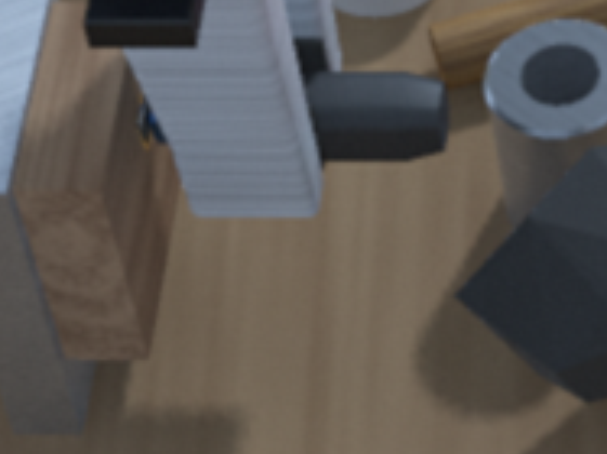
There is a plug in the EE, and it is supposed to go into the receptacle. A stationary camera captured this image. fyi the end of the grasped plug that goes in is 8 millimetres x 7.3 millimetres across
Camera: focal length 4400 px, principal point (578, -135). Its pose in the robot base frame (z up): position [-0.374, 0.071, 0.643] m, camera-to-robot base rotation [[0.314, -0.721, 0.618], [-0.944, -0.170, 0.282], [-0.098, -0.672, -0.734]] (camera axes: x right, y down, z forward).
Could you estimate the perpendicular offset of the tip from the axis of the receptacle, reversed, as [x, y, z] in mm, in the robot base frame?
[0.0, 0.0, -0.1]
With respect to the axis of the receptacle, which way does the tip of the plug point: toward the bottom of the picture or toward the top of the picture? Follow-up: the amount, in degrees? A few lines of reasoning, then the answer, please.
Tip at (156, 116)
30 mm back along its center line: (345, 116)
If it were straight, that would be at (345, 116)
The difference has a component of 0.2 px toward the top of the picture
At about 6.44 px/mm, that's 0.2 / 6.44 = 0.0 mm
Its tail end leans asin(0.0 / 30) = 0° that way
Final answer: 0°
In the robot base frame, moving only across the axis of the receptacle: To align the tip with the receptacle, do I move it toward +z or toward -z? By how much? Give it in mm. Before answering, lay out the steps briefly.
Move toward the bottom of the picture ≈ 0.0 mm, along [-0.76, -0.18, -0.63]
Move away from the viewer ≈ 0.1 mm, along [0.61, 0.15, -0.78]
z: 0.0 × -0.63 + 0.1 × -0.78 = -0.1 mm
Final answer: -z, 0.1 mm
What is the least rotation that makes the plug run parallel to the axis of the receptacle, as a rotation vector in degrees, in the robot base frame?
[0, 0, 0]
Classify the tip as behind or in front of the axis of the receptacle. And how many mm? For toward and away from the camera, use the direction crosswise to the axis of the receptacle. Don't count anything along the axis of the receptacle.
Unclear from this view: somewhere between 7.0 mm in front and 3.0 mm behind. I'd look again from closer, or from another side.
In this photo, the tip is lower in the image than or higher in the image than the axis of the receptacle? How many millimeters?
0.0 mm
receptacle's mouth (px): (146, 116)
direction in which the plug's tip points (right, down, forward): [-0.99, 0.01, 0.13]
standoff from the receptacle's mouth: 1.6 mm
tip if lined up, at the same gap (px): (156, 116)
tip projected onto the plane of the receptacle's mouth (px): (146, 116)
